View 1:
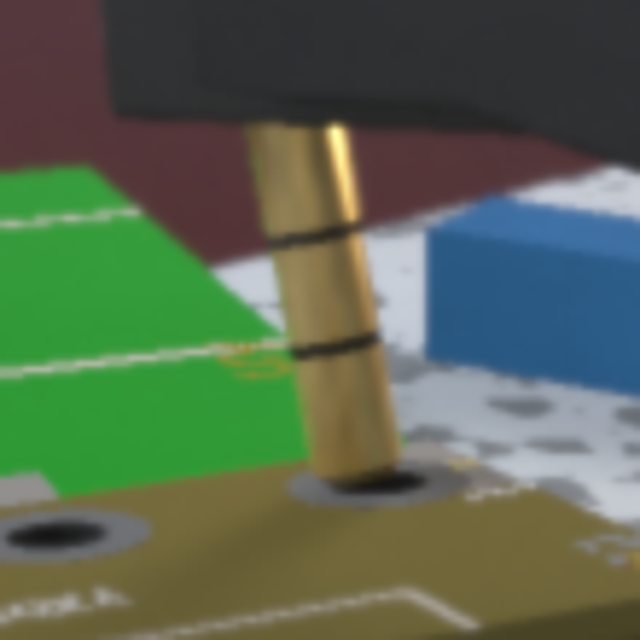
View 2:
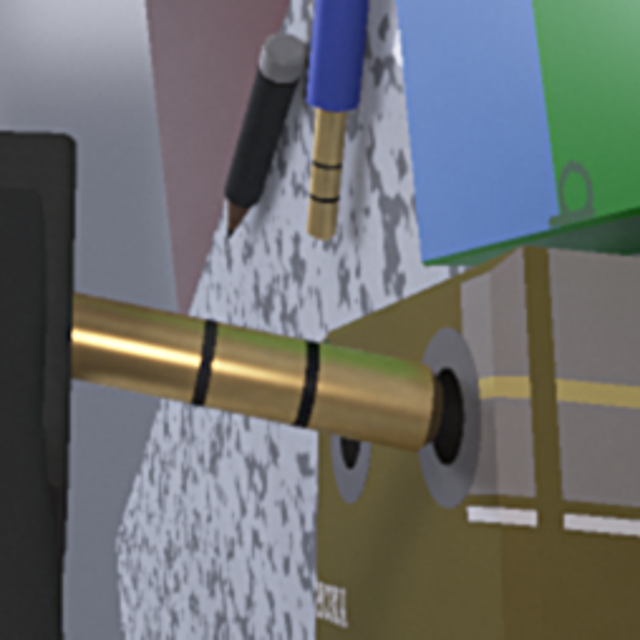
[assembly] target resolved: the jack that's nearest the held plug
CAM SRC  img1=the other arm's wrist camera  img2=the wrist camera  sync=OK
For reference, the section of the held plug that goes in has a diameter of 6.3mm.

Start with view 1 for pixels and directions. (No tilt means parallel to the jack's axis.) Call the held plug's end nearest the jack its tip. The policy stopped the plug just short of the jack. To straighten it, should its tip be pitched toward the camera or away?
Its tip should be pitched away from the camera.
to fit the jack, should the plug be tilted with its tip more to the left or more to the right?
left
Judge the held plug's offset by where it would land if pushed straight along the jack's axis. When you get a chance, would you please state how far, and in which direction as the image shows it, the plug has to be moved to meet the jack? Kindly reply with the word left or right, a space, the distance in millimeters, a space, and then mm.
right 1.2 mm
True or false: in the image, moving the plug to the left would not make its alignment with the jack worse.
False
